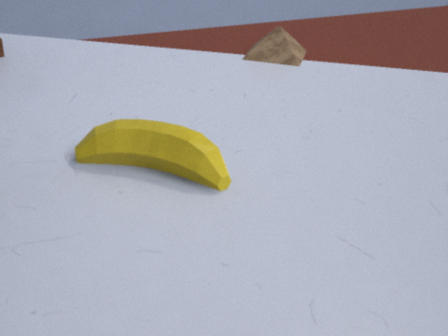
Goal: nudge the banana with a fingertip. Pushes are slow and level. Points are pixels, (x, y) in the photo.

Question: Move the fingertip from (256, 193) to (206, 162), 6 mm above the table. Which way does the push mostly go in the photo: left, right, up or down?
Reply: left

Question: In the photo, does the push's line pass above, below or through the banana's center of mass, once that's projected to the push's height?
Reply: Above it

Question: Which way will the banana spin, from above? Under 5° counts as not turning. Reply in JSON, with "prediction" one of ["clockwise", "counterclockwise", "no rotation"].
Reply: {"prediction": "counterclockwise"}
